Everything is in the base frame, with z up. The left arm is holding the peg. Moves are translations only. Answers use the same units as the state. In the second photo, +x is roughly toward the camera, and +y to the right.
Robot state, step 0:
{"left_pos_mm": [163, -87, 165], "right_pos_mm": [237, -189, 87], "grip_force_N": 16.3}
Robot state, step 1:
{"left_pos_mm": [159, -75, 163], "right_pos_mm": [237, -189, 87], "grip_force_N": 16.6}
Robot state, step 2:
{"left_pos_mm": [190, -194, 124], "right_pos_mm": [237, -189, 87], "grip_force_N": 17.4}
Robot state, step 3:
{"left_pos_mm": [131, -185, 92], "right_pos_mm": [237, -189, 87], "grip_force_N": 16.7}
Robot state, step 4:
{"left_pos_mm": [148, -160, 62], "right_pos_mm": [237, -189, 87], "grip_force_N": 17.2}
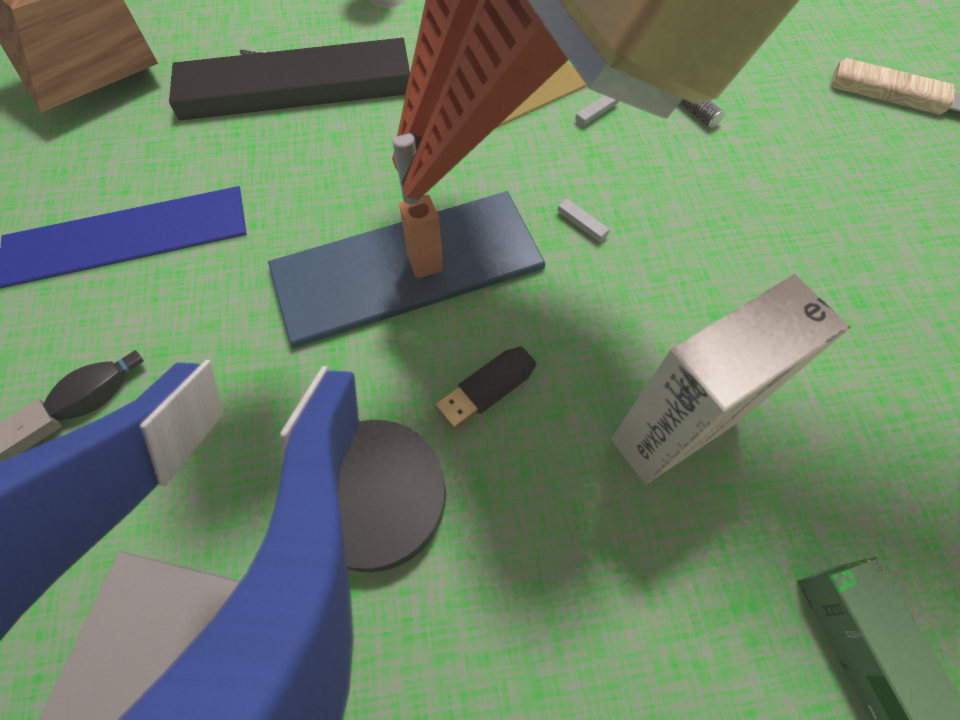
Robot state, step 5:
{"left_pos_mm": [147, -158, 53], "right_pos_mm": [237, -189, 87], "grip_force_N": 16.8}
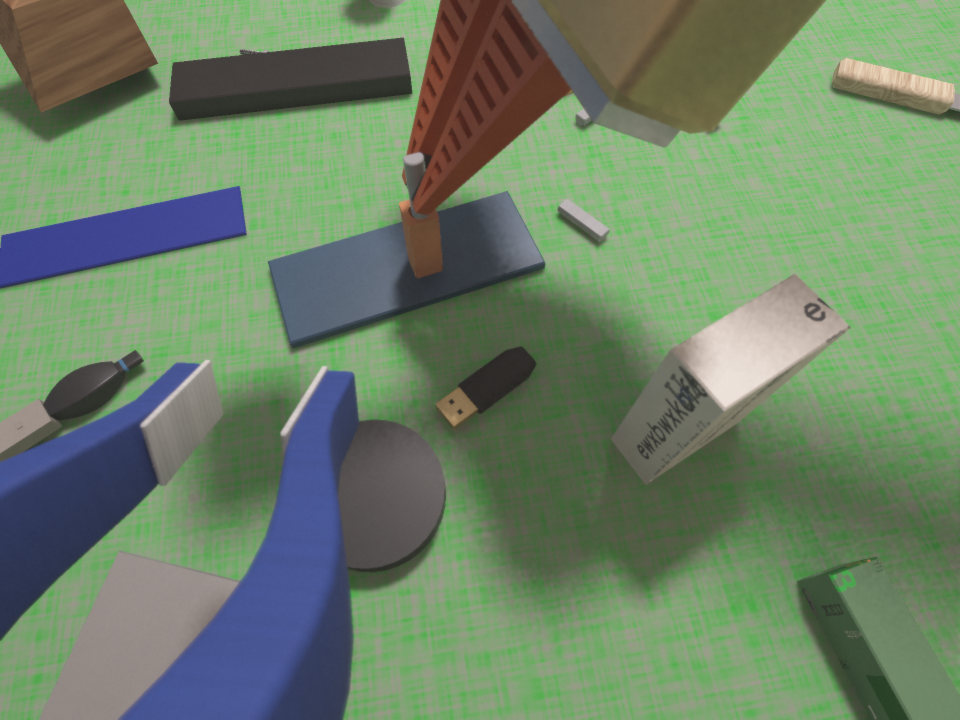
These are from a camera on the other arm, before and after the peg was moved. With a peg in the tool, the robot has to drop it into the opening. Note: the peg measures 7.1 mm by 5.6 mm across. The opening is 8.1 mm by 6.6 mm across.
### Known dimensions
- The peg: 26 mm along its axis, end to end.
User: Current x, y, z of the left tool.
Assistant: [147, -158, 53]
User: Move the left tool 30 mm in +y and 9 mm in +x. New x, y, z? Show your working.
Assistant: Now at [147, -158, 53]
Move by [9, 30, 0]
x: 147 + 9 = 156
y: -158 + 30 = -128
z: 53 + 0 = 53
=> [156, -128, 53]
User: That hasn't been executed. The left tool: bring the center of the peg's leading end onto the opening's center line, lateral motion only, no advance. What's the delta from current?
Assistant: [-4, -1, 0]
